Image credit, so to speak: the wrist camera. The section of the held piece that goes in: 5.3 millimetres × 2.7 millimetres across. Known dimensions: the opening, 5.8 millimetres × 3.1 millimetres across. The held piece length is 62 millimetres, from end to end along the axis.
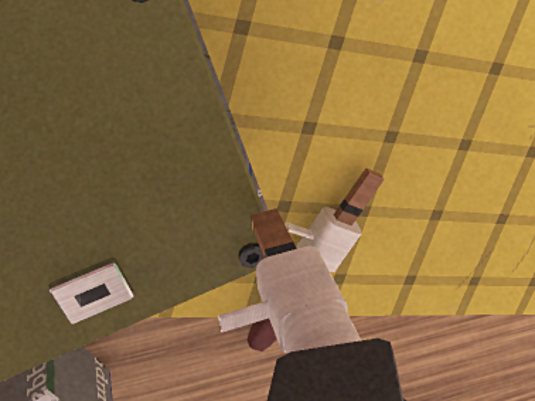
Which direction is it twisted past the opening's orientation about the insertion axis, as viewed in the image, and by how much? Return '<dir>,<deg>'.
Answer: clockwise,12
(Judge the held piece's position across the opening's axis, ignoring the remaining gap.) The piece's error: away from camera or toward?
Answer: Toward the camera.
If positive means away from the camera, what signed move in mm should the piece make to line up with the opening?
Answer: +7 mm
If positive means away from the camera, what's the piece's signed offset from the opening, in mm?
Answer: -7 mm
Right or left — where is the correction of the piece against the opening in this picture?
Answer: Left
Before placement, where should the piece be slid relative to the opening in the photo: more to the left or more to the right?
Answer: It should be slid more to the left.
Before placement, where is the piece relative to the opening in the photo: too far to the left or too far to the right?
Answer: It's too far to the right.
